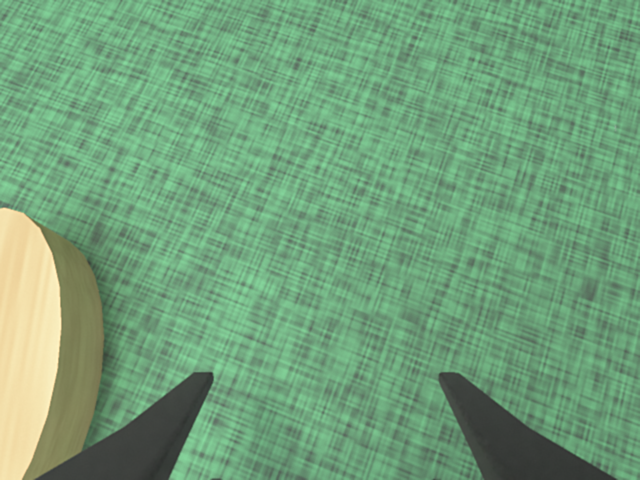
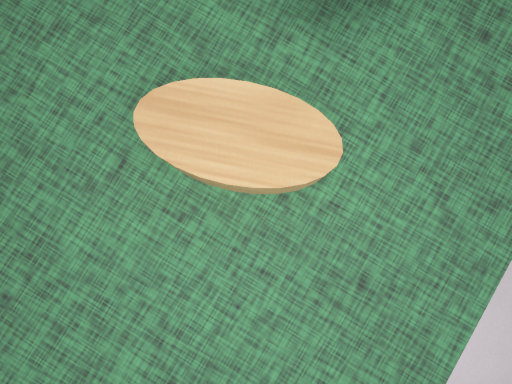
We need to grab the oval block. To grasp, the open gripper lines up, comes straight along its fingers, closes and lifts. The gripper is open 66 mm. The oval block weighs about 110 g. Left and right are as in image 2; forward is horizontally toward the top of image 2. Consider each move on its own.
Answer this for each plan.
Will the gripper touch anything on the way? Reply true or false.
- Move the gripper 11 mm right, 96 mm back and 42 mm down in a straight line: true
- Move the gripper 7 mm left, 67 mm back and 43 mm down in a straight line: true
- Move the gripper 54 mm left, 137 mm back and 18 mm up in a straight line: false
